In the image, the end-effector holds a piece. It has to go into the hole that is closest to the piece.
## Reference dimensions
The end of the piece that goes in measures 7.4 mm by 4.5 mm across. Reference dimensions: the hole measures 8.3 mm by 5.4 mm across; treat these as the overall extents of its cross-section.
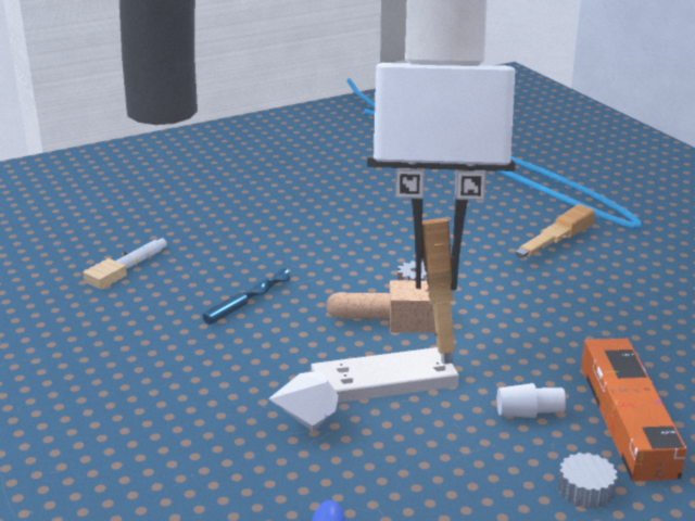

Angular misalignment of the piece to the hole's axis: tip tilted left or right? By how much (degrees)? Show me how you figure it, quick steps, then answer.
Tip at [447, 363]
50 mm back along its center line: [439, 285]
If it were straight, that would be at [451, 294]
The difference has a component of 12.6 px left
At about 1.65 px/mm, that's 12.6 / 1.65 = 7.6 mm
Its rear end leans asin(7.6 / 50) = 9° that way, so its tip points right
=> 9° right
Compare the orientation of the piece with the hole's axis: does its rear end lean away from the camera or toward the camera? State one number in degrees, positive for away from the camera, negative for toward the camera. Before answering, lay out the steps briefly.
If it were straight, the piece would be seen about 55° from end-on
It's seen about 74° from end-on
Its rear end leans 74 - 55 = 19° away from the camera, so its tip points toward the camera
=> 19
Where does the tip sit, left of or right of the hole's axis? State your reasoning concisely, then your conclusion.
Tip at [447, 363], hole at [440, 368]
Gap along the axis ≈ 3.7 mm
Pushed straight in, it lands at [447, 367]
Its miss has a component of 7.3 px right
Scale that way ≈ 1.6 px/mm
Offset = 7.3 / 1.6 = 4.6 mm
=> right
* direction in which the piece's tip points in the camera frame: [0.12, 0.98, 0.17]
